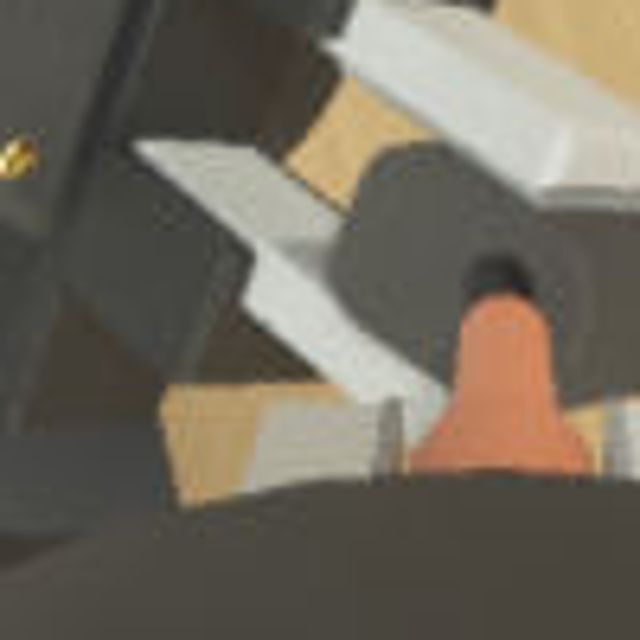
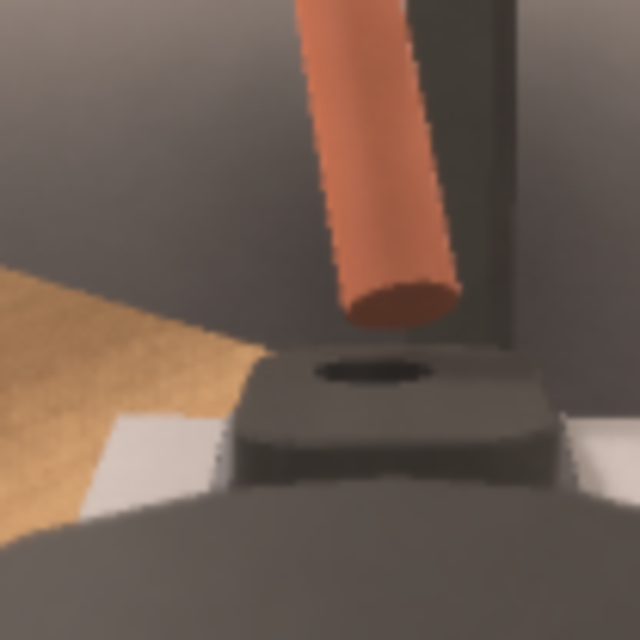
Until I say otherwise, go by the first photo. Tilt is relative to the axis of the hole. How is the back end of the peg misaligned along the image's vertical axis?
Tilted down
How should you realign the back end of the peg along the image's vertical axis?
Tilt it up
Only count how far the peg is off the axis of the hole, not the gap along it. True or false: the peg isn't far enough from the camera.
True
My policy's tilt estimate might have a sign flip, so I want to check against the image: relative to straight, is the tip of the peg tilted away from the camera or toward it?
The tip is tilted away from the camera.
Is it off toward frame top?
No
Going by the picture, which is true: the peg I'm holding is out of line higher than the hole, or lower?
lower
